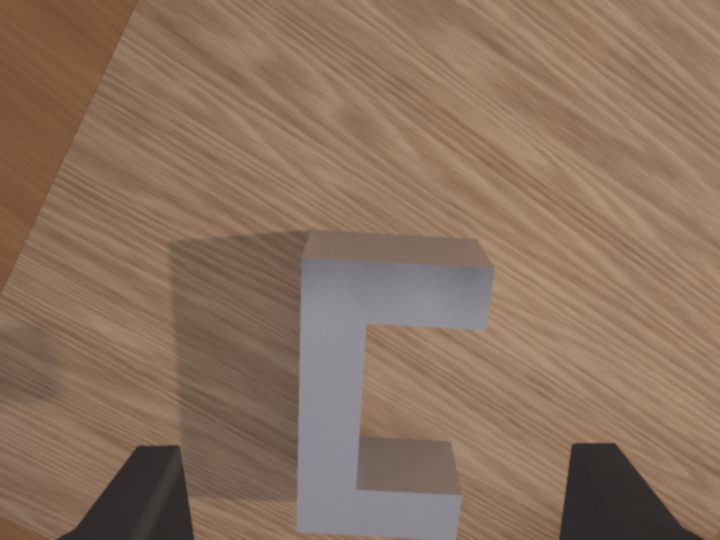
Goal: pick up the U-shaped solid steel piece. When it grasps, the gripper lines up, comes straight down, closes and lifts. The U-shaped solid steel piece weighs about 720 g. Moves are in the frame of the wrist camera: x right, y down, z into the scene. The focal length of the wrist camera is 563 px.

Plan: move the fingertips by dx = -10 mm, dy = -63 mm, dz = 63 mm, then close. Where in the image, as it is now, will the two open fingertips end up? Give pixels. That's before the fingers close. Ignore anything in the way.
(218, 210) and (458, 207)

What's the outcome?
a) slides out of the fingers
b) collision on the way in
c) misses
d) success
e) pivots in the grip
b
